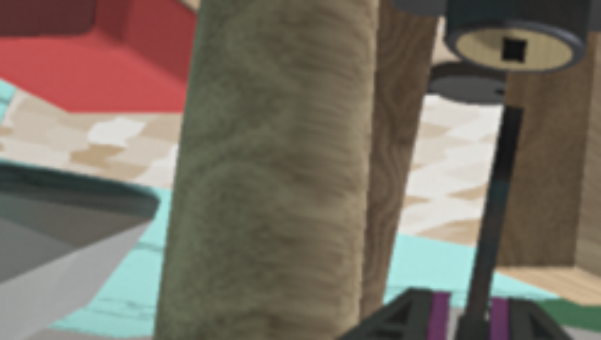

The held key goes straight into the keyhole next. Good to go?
No. Tilt the held key's tail end 4° to the right and 13° further from the camera, pivoting on its tip. Shift the held key 0.06 cm to the left and 0.06 cm further from the camera. Then push it straight in.
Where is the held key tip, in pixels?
(512, 111)
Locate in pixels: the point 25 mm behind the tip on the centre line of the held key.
(478, 295)
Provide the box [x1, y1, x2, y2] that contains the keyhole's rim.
[500, 36, 528, 63]
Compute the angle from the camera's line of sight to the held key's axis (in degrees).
61°
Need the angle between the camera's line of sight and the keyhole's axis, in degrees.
71°
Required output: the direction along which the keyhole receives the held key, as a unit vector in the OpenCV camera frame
[0.10, -0.99, 0.01]
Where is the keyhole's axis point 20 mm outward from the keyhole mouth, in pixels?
(498, 207)
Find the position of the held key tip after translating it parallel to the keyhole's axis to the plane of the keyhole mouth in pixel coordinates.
(519, 49)
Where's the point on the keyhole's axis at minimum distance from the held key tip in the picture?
(507, 112)
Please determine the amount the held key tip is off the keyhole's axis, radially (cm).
0.09 cm
